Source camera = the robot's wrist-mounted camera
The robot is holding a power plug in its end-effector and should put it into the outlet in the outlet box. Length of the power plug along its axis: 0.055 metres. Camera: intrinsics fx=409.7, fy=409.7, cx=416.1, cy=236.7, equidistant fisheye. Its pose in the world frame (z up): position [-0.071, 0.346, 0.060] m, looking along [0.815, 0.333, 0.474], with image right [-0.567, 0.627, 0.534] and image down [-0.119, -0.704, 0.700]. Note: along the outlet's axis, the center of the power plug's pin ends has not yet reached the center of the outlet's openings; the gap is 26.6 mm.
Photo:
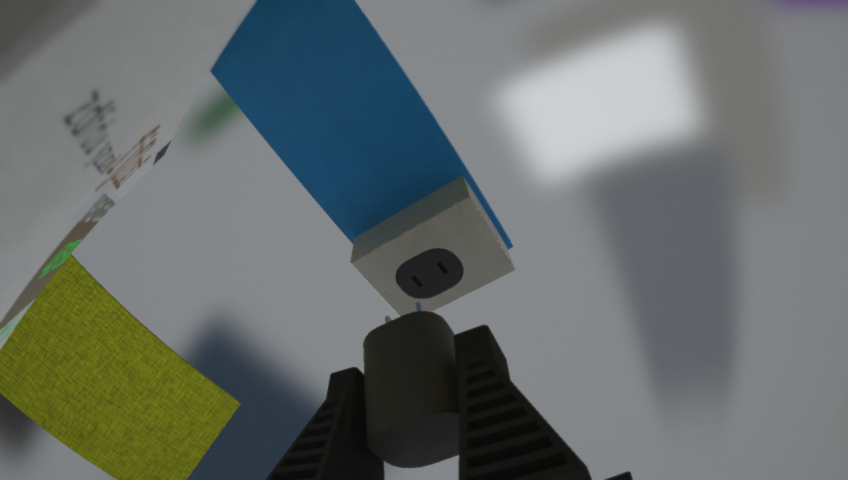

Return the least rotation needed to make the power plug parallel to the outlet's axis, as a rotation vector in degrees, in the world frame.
[1, -1, 5]
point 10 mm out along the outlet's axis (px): [431, 290]
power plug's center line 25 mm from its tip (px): [413, 364]
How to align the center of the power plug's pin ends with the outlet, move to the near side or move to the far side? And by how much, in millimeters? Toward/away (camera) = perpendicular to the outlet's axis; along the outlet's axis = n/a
3 mm to the far side
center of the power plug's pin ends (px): [405, 314]
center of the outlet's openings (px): [429, 274]
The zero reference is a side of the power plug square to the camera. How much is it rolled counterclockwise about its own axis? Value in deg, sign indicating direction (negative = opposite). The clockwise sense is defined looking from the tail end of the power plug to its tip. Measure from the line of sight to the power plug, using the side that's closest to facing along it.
21
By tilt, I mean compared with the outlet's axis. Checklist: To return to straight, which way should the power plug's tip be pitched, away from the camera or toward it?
The tip should be pitched 2° toward the camera.
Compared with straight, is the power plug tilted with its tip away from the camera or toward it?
It's tilted with its tip away from the camera.
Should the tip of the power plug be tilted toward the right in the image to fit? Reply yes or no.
yes
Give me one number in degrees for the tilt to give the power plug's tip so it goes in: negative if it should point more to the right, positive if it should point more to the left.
-5°
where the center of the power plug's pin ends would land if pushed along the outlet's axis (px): [404, 270]
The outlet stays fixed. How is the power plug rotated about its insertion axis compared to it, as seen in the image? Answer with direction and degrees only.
clockwise 6 degrees
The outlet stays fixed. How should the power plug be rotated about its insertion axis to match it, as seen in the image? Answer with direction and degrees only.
counterclockwise 6 degrees
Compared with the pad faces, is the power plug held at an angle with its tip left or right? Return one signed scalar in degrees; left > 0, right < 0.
7
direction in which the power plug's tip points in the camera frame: [-0.12, -0.51, 0.85]
